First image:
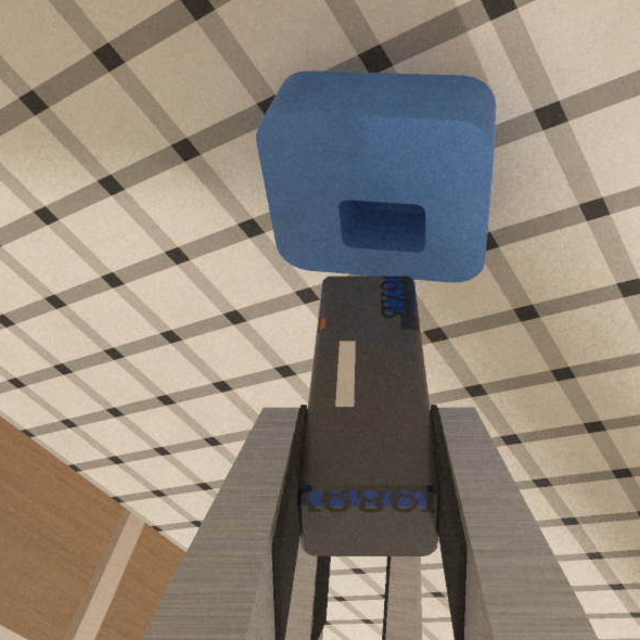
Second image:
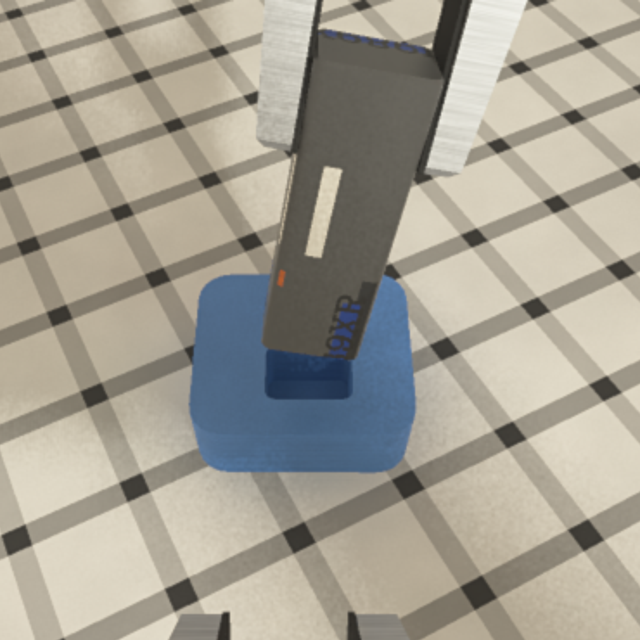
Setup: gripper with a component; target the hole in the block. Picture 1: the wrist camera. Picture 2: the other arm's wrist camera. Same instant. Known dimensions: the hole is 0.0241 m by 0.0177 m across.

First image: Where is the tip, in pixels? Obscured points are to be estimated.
(368, 303)
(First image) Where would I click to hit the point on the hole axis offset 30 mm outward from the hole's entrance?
(363, 305)
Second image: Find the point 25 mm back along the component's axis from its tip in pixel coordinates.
(330, 247)
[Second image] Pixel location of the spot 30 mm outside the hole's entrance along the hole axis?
(309, 303)
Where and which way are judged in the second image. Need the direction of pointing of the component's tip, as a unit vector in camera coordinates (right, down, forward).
[-0.16, 0.69, 0.71]
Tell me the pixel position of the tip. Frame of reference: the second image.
(309, 333)
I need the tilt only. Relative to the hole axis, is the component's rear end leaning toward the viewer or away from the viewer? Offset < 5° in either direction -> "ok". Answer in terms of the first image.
toward
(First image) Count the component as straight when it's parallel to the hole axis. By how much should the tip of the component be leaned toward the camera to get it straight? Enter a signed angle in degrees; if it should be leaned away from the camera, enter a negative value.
16°
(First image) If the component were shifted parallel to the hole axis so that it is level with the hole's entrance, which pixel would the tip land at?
(383, 240)
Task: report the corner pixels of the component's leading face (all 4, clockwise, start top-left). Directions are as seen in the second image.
(266, 307), (352, 320), (355, 361), (263, 348)
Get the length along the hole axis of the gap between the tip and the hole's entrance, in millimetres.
24.5
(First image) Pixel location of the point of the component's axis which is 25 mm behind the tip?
(368, 365)
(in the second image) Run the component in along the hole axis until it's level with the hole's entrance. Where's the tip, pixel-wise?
(308, 387)
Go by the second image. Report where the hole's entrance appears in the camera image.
(308, 372)
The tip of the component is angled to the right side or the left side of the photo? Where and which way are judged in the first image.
It is angled to the left side.
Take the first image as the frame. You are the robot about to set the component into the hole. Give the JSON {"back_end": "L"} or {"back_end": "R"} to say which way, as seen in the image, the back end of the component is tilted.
{"back_end": "R"}
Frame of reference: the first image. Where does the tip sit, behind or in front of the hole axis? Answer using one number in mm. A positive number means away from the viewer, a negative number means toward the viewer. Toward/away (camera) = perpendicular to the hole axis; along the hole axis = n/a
4.9
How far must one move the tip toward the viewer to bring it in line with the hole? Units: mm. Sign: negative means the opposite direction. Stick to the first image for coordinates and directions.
4.9
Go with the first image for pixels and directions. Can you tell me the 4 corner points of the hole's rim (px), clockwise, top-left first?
(337, 199), (425, 204), (425, 253), (342, 247)
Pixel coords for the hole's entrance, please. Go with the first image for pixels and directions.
(382, 226)
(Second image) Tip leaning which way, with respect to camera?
Toward the camera.
